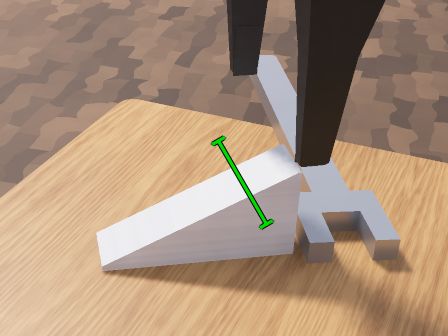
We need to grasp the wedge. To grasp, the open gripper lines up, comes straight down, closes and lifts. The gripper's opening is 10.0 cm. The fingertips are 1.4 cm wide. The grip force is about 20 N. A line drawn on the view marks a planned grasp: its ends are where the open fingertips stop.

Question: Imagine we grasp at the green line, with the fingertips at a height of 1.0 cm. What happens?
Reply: A finger hits the wedge on the way in.
